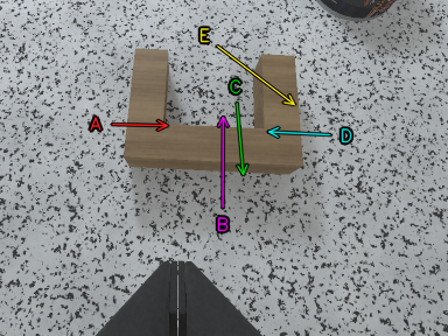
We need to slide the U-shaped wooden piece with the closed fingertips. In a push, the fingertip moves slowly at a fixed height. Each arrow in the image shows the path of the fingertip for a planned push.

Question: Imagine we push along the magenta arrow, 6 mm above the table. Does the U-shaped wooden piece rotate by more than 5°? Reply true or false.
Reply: true
